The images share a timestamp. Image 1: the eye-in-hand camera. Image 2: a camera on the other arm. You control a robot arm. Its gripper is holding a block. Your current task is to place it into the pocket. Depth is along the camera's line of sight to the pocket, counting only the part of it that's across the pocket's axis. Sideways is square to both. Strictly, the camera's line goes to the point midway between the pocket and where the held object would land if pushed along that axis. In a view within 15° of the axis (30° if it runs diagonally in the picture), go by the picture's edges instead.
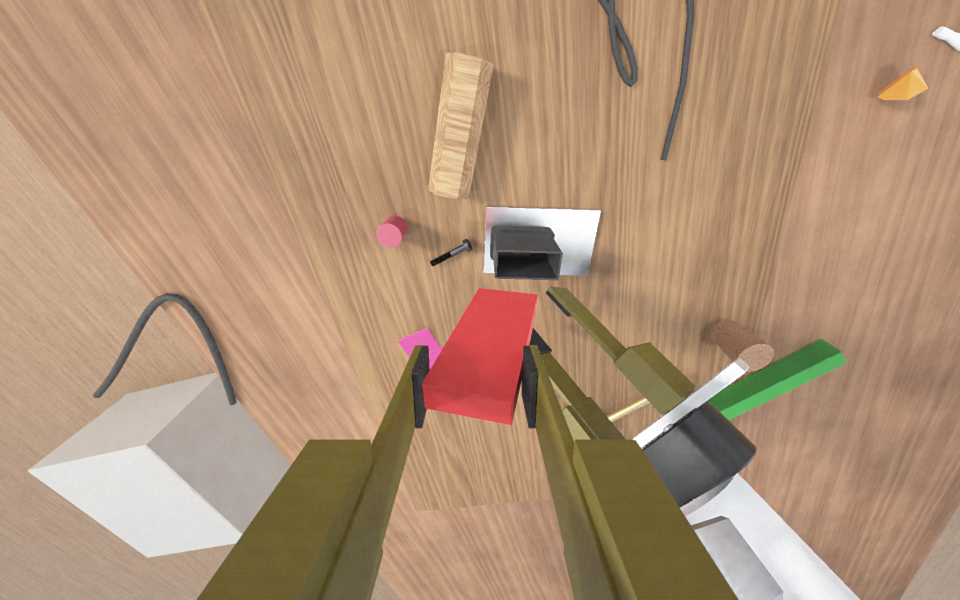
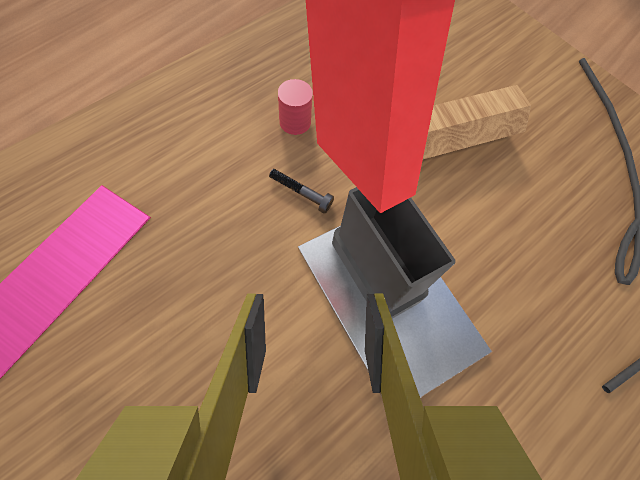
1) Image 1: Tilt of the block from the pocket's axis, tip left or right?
Right

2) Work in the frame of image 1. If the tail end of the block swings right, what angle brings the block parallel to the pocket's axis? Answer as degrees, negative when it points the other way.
13

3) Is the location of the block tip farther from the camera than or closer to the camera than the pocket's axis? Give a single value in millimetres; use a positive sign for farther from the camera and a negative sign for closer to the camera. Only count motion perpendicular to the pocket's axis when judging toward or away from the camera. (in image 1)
7

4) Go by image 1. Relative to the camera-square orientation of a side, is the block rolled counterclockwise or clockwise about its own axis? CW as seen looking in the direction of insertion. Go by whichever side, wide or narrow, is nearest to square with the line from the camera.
Counterclockwise

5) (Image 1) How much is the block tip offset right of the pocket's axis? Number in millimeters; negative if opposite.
-16

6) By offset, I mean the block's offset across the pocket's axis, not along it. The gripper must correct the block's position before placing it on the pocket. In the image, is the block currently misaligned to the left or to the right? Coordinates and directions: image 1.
To the left

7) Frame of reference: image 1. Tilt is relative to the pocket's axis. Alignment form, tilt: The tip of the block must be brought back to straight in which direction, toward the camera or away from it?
The tip must be brought back 4° toward the camera.

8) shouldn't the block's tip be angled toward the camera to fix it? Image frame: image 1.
yes

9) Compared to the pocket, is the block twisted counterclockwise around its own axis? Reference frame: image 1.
Yes

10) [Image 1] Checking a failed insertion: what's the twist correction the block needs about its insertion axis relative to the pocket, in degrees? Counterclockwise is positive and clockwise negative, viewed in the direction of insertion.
-2°
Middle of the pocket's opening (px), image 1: (528, 265)
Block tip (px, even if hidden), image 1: (507, 299)
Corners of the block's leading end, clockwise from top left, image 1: (480, 288), (536, 294), (534, 311), (480, 304)
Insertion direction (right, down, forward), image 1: [0.01, -0.47, 0.88]
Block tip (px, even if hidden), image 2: (363, 169)
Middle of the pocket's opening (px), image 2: (400, 225)
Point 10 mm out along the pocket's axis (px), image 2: (408, 212)
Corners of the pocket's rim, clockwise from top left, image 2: (352, 192), (390, 174), (452, 261), (411, 283)
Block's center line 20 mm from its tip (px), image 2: (365, 111)
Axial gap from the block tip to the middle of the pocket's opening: 24 mm
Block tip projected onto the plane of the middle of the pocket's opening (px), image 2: (352, 208)
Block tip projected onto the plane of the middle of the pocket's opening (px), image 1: (504, 281)

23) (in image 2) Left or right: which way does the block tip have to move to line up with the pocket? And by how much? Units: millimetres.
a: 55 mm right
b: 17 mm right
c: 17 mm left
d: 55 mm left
b

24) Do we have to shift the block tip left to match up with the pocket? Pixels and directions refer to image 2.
No
